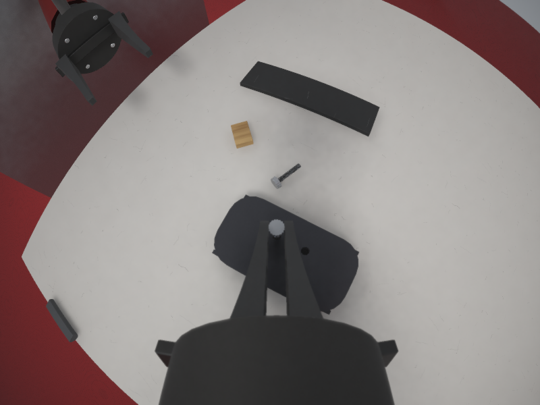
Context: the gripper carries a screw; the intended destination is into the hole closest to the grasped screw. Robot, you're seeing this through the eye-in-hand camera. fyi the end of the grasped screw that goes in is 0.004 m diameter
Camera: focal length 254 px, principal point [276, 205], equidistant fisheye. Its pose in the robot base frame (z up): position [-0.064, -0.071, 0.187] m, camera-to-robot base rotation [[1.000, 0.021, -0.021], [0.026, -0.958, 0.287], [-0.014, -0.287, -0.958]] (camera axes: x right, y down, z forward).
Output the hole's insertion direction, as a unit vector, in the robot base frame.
[0.00, 0.00, -1.00]

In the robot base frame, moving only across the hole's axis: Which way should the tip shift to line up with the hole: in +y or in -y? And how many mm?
-y, 0.5 mm

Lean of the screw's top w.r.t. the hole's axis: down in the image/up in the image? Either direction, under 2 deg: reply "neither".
neither

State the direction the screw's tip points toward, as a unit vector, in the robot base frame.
[-0.01, 0.01, -1.00]

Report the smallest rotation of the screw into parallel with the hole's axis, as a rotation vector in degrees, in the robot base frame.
[0, 0, 0]
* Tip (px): [276, 234]
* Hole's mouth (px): [276, 236]
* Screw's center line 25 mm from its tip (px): [276, 227]
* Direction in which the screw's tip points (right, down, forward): [0.01, 0.28, 0.96]

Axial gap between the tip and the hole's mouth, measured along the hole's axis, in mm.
Can't tell exactly from nearly end-on: about 0 to 19 mm. A side view would help.
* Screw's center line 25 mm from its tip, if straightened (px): [276, 227]
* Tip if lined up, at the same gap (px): [276, 235]
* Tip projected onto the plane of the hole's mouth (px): [276, 235]
